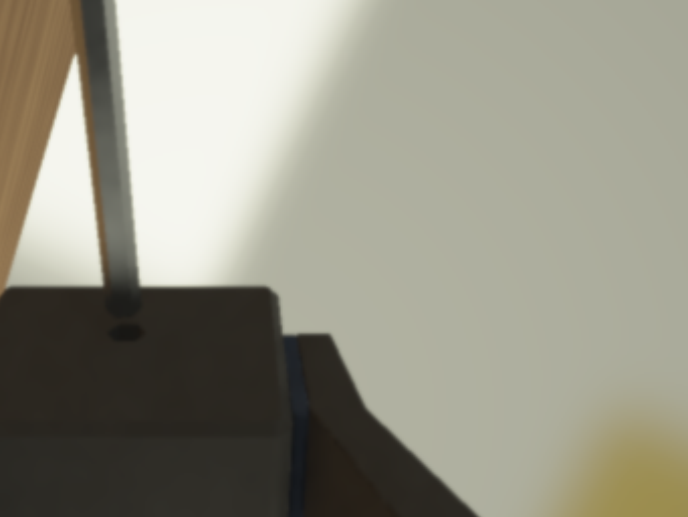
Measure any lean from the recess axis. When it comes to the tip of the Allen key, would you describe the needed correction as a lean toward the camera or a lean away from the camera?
Toward
